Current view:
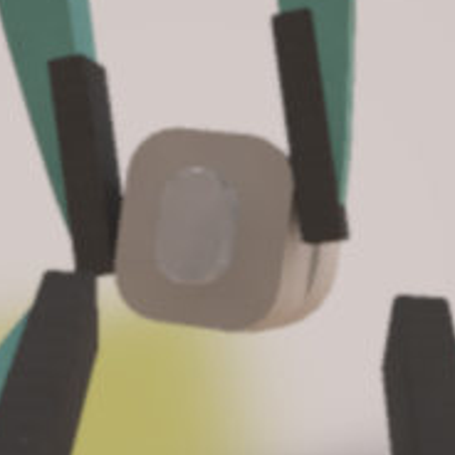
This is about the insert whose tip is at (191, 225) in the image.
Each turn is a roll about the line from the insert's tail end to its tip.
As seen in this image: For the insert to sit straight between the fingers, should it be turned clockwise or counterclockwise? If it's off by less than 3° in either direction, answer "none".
counterclockwise
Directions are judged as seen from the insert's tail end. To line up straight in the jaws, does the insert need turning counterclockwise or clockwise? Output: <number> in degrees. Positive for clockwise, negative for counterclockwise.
15
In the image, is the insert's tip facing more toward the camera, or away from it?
toward
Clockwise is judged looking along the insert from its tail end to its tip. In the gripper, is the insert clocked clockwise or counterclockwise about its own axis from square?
counterclockwise
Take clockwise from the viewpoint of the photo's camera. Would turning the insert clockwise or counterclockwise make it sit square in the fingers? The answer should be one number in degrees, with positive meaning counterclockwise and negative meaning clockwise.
15
